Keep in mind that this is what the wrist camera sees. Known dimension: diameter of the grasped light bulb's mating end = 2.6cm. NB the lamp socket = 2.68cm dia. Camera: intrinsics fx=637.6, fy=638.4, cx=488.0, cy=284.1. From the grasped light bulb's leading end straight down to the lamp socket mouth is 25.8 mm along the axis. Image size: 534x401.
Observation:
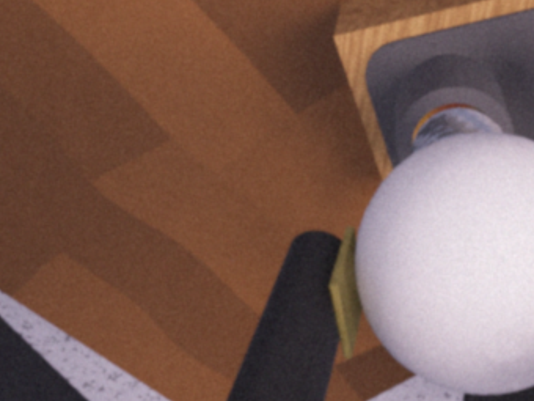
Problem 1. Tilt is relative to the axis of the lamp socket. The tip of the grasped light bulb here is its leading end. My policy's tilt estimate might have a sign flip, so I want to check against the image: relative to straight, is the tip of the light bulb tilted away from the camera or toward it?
The tip is tilted away from the camera.
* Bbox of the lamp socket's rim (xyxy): [412, 103, 498, 182]
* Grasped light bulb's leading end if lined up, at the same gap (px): (462, 186)
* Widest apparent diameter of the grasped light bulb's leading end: 88 px
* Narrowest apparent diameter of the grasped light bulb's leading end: 82 px
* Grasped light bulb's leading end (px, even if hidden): (458, 152)
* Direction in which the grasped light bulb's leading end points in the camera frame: [-0.13, -0.56, 0.82]
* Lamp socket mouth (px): (455, 144)

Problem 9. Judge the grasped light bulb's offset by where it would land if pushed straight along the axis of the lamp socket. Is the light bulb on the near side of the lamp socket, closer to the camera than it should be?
Yes

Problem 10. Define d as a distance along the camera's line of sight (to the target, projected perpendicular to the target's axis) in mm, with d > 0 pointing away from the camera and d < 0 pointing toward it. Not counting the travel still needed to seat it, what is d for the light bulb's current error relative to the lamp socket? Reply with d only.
-10.5
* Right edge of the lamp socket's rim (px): (498, 137)
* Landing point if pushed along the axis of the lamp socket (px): (452, 112)
